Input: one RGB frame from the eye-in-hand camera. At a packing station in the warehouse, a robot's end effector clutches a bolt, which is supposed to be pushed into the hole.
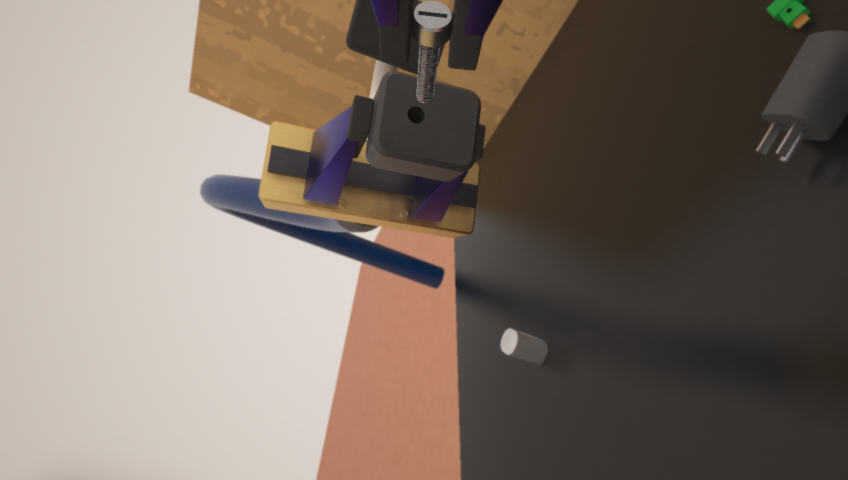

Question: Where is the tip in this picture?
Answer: [424, 96]
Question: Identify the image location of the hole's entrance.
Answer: [416, 114]
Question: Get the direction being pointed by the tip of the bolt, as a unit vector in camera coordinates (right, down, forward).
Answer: [-0.06, 0.38, 0.92]
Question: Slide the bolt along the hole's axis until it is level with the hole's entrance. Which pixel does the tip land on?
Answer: [409, 118]
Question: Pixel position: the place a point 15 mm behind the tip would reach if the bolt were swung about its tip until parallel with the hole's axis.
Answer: [441, 73]
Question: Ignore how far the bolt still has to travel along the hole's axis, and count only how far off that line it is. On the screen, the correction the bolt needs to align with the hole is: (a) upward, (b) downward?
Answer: (a) upward
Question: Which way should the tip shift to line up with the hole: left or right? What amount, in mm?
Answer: 2 mm right
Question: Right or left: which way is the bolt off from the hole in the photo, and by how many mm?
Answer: Left, 2 mm
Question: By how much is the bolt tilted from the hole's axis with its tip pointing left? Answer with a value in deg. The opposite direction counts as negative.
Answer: -11
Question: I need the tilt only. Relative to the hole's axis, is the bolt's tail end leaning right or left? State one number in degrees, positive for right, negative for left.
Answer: -11
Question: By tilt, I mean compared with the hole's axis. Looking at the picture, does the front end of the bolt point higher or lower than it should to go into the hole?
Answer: lower
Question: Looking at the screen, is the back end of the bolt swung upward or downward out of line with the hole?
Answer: upward
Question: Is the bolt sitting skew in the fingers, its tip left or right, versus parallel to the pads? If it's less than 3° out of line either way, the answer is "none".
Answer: none
